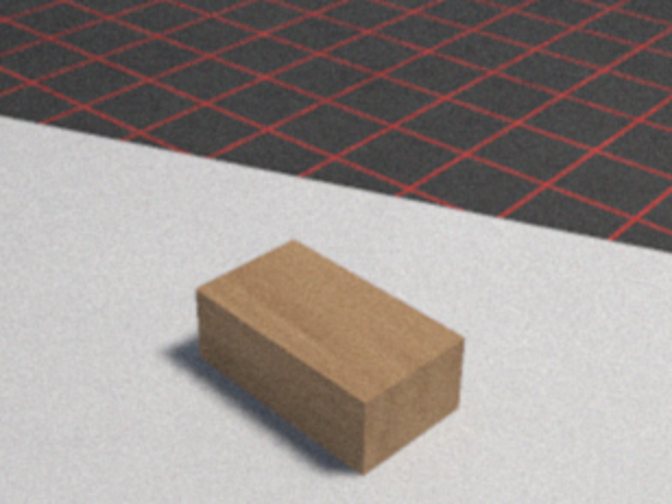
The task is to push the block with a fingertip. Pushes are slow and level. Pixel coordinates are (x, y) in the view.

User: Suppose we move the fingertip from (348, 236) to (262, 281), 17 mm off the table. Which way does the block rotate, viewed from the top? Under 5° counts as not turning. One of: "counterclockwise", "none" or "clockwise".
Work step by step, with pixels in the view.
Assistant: In the view, it goes mostly left.
The center of mass is at (325, 347). Projected to the push's height, it's at (325, 336).
The push's line passes above the center of mass.
Pushing left, above the center of mass, turns it counterclockwise.
Answer: counterclockwise
